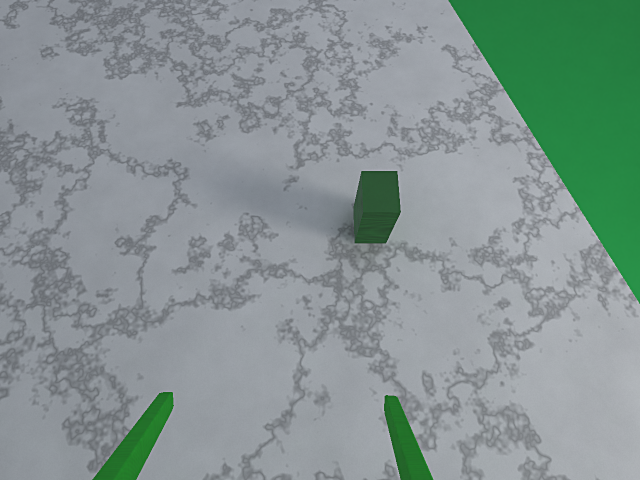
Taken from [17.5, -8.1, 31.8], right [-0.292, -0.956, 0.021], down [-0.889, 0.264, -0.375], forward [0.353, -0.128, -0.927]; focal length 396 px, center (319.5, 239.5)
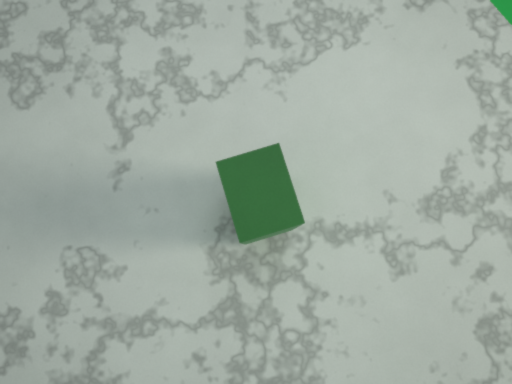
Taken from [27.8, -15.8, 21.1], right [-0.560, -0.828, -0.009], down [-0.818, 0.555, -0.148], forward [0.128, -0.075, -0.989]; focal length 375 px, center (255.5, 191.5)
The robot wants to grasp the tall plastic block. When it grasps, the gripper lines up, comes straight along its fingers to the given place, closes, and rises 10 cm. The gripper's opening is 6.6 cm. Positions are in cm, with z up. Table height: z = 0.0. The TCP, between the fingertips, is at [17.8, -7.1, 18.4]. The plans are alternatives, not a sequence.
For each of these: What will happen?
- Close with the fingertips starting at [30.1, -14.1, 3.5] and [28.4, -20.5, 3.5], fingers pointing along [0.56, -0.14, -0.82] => It's held firmly, and lifts cleanly.
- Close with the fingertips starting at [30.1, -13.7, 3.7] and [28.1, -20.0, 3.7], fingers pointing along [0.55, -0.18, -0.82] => It's held firmly, and lifts cleanly.
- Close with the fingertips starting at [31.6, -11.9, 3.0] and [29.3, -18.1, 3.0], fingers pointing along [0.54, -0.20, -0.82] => A finger hits the tall plastic block on the way in.
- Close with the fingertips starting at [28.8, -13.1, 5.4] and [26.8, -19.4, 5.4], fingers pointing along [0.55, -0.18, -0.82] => The fingers miss it, and close on air.
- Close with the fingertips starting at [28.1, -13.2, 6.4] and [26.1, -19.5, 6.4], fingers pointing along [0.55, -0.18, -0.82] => The fingers miss it, and close on air.
